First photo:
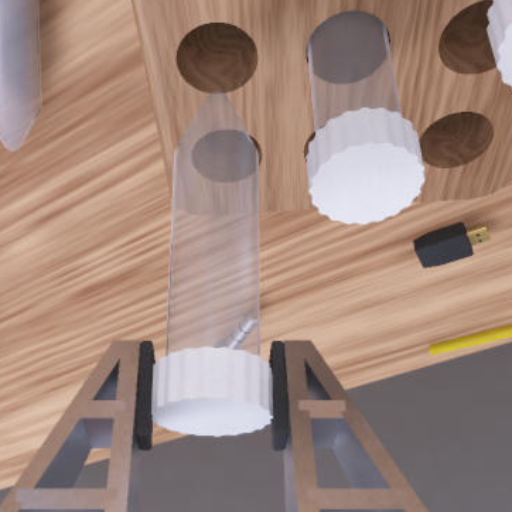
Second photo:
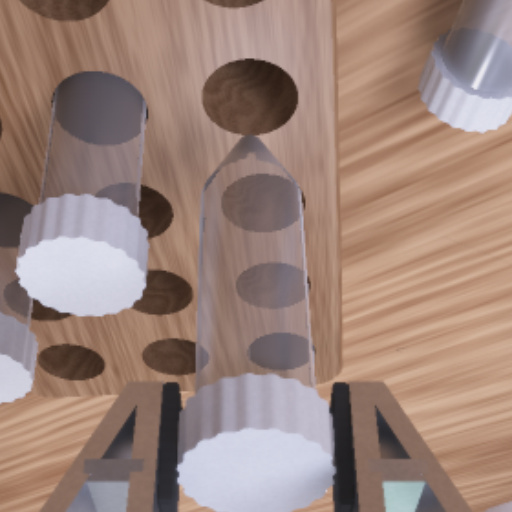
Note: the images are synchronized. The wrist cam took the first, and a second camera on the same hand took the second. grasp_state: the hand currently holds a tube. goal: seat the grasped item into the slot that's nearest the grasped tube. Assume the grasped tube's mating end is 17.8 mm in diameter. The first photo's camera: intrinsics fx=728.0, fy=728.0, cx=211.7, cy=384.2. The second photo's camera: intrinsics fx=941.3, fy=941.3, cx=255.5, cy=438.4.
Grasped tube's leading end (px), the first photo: (217,98)
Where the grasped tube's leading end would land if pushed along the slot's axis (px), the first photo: (217,61)
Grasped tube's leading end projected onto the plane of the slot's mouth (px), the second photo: (250,97)

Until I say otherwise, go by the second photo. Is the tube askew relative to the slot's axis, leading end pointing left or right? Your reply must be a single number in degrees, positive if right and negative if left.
-0.9

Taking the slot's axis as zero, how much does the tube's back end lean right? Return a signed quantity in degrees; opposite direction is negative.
0.9
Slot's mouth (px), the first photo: (217,59)
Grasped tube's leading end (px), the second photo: (249,144)
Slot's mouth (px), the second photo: (250,98)
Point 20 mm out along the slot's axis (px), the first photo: (217,121)
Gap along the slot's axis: 12.3 mm

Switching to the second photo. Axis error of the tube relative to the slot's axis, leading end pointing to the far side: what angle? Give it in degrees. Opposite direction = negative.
7.7

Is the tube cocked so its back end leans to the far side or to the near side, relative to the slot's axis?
Near side

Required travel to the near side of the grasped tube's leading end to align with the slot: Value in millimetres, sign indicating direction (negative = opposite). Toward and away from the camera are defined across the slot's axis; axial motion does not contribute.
-0.3

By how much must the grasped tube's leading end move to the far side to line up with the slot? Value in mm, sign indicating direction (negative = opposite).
0.3
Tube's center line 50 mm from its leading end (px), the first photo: (213,302)
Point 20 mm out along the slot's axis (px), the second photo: (249,177)
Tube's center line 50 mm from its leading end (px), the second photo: (253,348)
